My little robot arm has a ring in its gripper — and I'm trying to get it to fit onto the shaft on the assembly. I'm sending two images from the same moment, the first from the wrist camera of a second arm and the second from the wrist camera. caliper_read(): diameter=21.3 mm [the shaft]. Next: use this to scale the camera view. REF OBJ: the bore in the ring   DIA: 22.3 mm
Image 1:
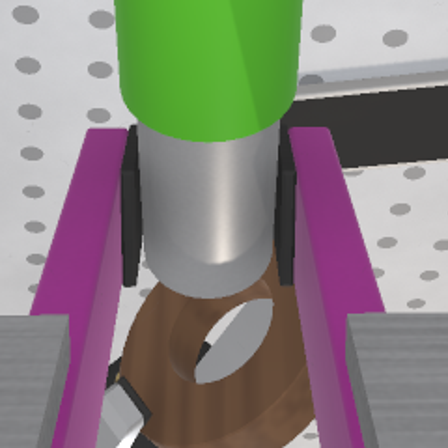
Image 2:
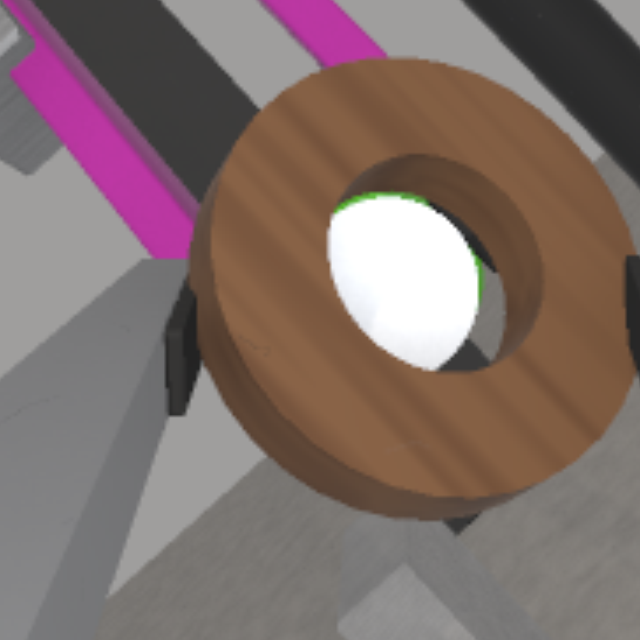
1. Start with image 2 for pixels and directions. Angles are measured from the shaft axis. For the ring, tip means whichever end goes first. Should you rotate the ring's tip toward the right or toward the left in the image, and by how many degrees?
Toward the right, 22°

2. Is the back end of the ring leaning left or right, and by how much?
Right, 22°

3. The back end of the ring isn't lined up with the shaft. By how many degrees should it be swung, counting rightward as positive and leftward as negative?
-22°

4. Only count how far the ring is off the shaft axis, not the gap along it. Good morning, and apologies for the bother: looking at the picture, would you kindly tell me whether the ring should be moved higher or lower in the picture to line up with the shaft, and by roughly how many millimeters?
Lower, by 1 mm

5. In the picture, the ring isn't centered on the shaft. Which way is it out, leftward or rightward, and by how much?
Rightward, 2 mm

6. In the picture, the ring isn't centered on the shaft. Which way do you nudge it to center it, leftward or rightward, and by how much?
Leftward, 2 mm

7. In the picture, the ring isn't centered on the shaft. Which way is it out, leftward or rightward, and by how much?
Rightward, 2 mm

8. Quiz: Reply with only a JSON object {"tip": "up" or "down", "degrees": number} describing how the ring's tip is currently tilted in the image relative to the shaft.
{"tip": "down", "degrees": 23}
